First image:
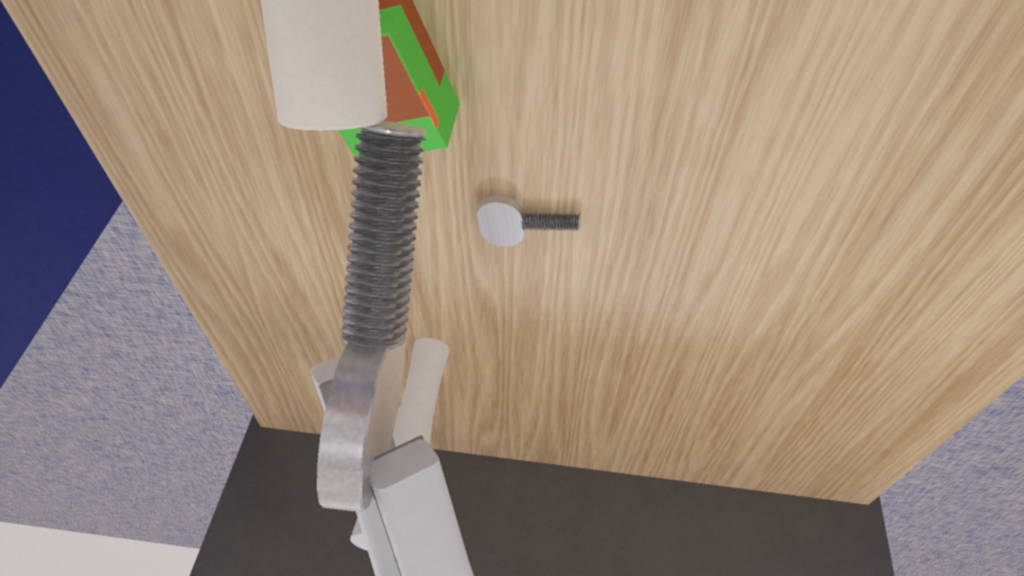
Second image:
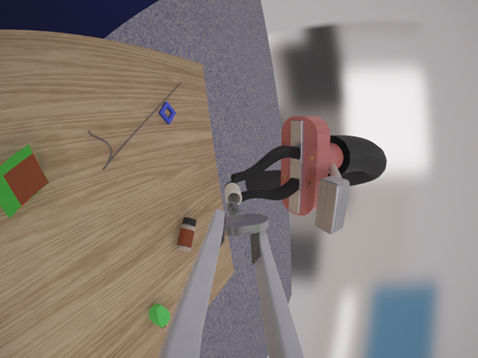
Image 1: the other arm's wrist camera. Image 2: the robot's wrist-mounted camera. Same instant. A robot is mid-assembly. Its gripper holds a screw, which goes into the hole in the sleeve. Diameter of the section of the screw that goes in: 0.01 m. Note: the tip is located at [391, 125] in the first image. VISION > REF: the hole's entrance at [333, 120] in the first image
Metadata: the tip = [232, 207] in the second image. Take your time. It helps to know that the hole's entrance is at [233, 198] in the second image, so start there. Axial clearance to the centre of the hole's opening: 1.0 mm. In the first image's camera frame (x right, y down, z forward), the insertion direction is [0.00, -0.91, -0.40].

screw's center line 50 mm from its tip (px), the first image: [364, 441]
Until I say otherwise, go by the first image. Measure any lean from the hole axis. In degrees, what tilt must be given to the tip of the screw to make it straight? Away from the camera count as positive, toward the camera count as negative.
-4°
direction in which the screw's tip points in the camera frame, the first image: [0.14, -0.94, -0.30]
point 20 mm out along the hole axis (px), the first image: [349, 257]
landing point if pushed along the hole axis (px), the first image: [391, 118]
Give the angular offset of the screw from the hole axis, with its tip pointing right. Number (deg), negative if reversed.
10
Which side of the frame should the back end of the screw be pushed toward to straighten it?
Right
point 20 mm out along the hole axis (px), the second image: [235, 208]
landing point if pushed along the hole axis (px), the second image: [232, 206]
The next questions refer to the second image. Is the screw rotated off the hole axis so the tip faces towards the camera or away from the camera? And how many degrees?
away, 8 degrees
